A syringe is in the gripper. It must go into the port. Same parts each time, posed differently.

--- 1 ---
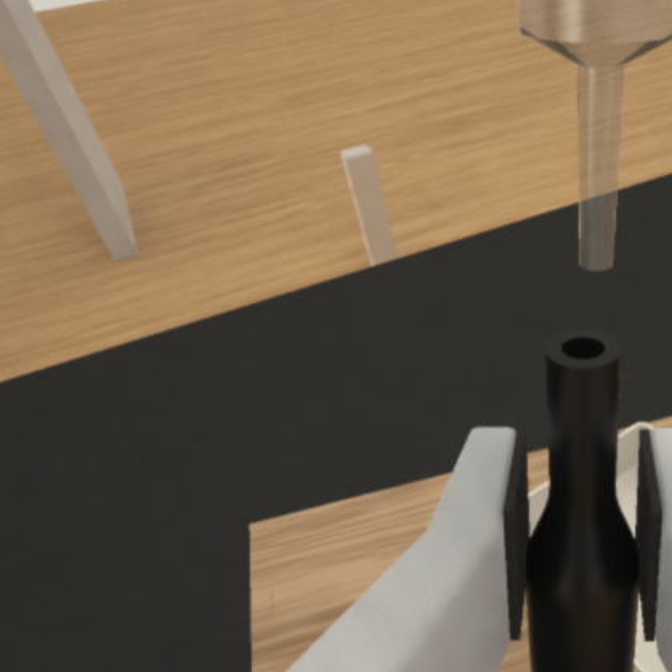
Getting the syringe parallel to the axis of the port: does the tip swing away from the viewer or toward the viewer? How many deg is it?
Away, 0.6 deg
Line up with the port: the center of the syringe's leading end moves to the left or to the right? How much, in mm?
Left, 1.5 mm
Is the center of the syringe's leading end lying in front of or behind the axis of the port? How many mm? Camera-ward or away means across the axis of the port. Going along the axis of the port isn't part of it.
Behind, 0.9 mm

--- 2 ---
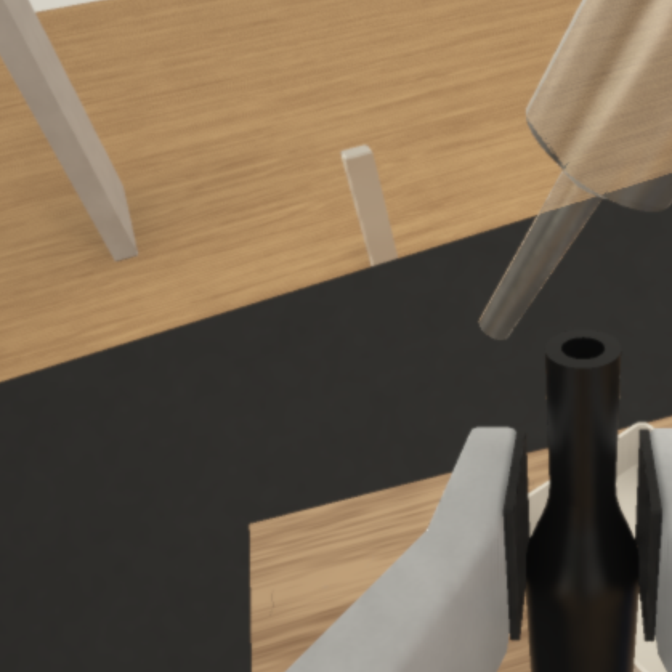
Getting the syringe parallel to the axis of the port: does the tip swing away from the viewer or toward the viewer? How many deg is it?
Toward, 12.0 deg
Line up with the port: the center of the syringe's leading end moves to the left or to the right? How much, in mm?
Right, 10.4 mm
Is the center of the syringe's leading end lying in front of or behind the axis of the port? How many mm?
In front, 3.1 mm

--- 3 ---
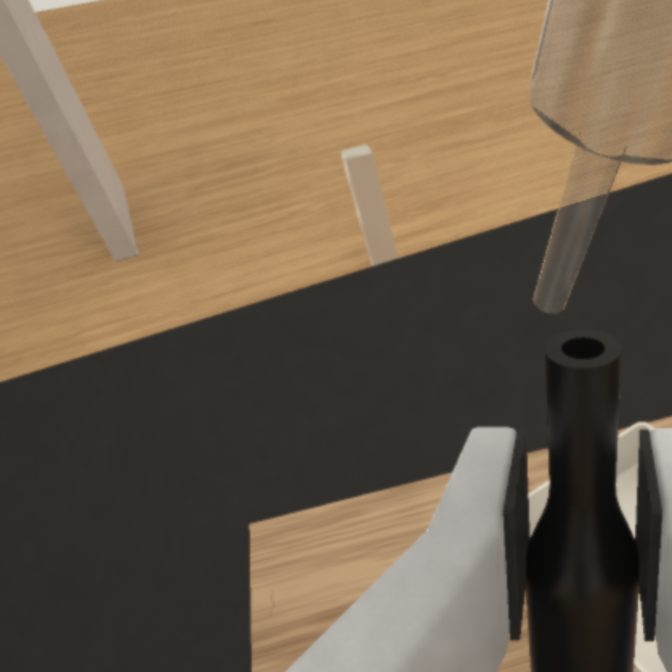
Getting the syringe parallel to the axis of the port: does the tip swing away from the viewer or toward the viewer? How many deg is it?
Toward, 14.7 deg
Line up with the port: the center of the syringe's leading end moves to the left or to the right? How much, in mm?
Right, 4.0 mm
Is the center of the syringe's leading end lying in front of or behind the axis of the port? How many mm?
In front, 0.4 mm

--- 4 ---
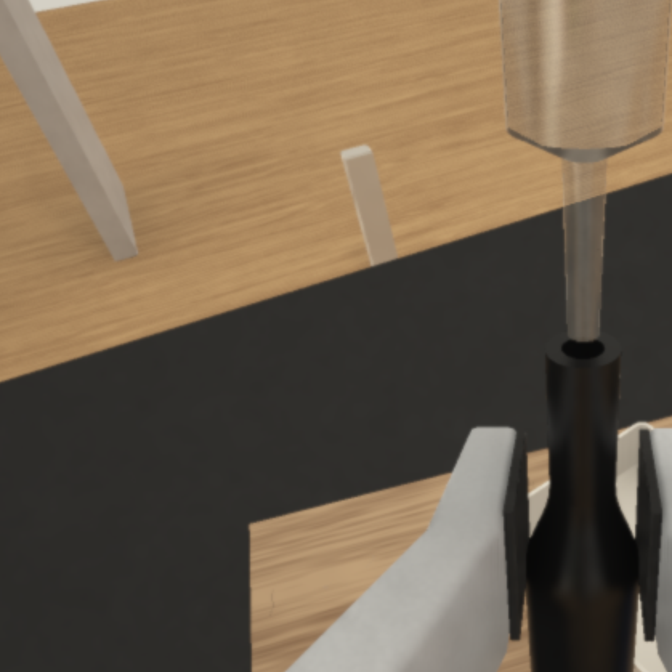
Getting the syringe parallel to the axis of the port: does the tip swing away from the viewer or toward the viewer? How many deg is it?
Away, 0.2 deg
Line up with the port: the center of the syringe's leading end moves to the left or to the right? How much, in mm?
0.0 mm
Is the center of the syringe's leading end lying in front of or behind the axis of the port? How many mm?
0.0 mm

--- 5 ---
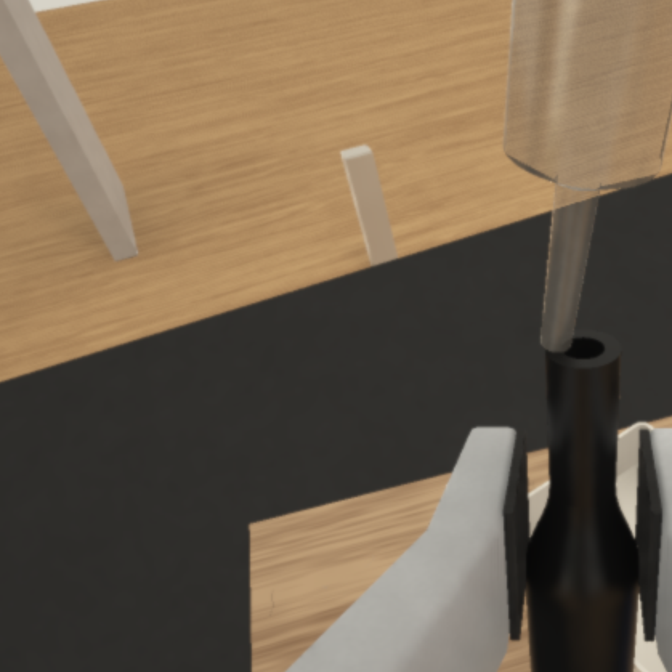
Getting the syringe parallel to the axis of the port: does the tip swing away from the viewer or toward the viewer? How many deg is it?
Toward, 7.0 deg
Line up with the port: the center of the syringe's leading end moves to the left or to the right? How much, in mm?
Right, 3.3 mm
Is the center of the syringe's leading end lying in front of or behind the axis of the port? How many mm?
Behind, 0.5 mm

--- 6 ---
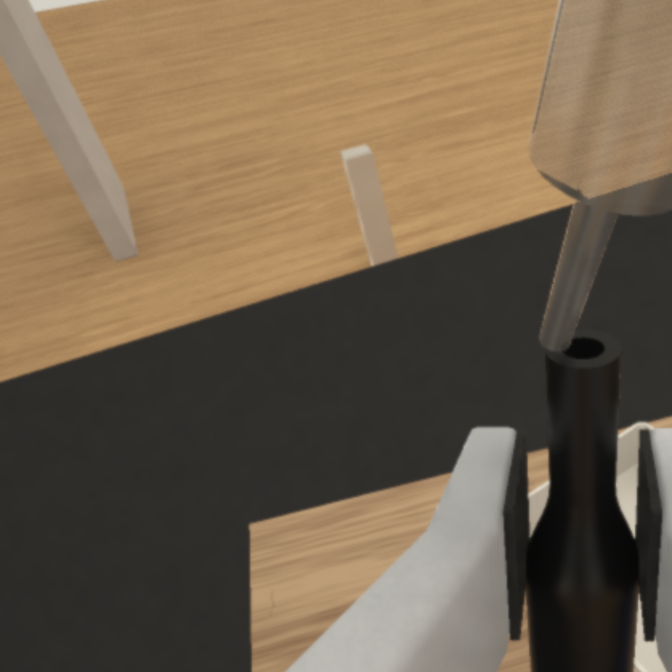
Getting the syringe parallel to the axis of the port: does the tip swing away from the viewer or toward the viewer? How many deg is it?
Toward, 14.0 deg
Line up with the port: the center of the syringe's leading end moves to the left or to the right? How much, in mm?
Right, 3.4 mm
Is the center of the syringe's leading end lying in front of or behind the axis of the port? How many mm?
In front, 0.8 mm
